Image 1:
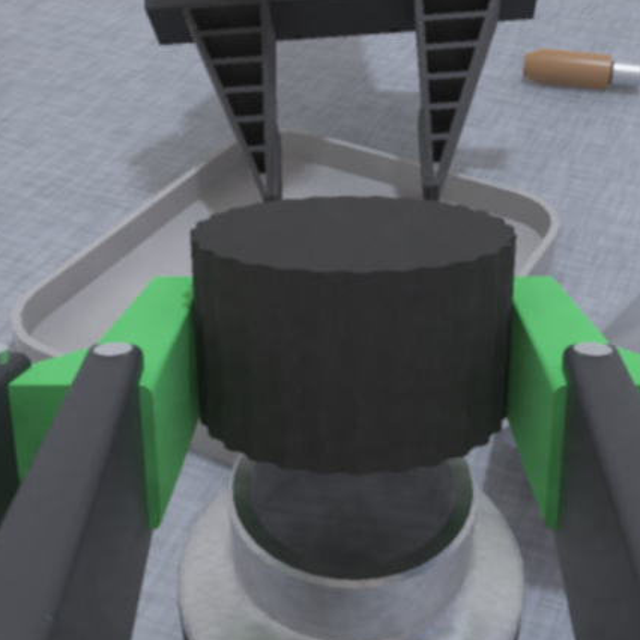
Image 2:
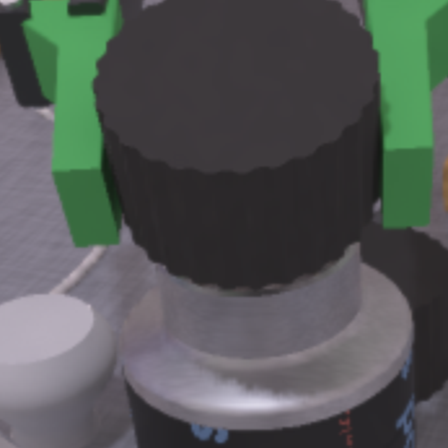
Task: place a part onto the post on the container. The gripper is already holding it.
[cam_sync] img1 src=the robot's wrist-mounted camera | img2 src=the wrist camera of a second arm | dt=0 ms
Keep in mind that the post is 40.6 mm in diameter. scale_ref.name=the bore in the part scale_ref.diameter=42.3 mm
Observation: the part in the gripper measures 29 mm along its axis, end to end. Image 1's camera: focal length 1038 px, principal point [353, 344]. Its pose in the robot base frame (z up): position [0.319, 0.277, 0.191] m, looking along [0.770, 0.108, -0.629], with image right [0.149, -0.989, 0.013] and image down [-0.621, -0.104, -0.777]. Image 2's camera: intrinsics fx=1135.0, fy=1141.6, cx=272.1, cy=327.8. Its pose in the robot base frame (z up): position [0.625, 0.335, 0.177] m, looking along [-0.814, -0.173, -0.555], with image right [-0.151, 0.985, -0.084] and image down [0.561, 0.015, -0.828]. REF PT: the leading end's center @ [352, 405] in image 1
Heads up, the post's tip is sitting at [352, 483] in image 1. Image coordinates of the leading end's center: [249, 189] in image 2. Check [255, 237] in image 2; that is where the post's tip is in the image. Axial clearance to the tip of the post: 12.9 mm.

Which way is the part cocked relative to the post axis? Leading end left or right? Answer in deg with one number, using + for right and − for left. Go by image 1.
+1
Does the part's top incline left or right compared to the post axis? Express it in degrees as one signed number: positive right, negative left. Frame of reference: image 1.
-1
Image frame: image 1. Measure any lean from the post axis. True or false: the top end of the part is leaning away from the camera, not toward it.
True
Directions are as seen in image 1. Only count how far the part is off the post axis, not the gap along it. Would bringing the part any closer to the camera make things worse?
No
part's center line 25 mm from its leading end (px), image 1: [352, 251]
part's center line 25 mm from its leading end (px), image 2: [237, 85]
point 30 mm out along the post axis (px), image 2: [240, 92]
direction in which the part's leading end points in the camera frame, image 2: [0.07, 0.60, 0.80]
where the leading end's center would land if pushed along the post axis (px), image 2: [256, 249]
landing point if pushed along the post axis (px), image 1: [351, 463]
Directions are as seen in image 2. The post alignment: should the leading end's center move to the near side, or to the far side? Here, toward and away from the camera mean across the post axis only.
far side
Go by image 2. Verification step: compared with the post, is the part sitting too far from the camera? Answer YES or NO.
NO
